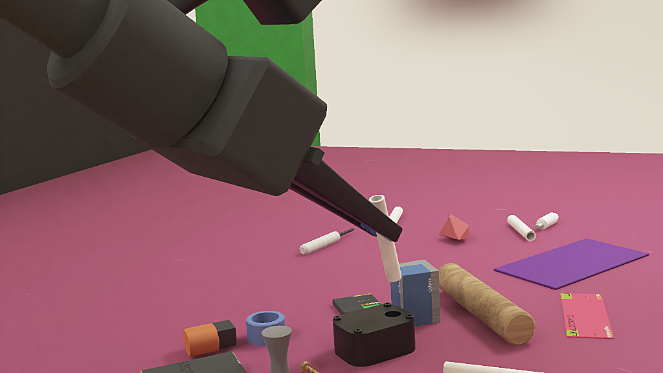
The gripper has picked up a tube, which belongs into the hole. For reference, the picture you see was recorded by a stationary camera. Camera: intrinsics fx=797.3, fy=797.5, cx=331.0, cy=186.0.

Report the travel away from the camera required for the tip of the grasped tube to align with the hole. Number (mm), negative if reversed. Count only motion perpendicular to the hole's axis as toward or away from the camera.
-2.7

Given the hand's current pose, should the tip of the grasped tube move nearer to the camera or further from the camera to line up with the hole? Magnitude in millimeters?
nearer, 2.7 mm

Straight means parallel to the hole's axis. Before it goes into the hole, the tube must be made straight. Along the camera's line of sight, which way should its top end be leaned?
Away from the camera

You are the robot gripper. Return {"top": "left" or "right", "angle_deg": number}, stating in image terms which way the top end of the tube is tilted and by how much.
{"top": "left", "angle_deg": 9}

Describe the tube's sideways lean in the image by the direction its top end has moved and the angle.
Left, 9°
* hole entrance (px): [392, 313]
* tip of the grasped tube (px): [394, 277]
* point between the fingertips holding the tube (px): [388, 232]
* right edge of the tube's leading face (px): [401, 276]
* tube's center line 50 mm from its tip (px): [380, 215]
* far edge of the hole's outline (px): [392, 310]
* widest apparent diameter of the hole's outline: 16 px
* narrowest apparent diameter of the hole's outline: 6 px
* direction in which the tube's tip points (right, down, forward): [0.22, 0.89, 0.41]
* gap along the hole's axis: 25.8 mm
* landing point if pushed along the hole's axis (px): [395, 312]
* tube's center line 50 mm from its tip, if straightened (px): [391, 208]
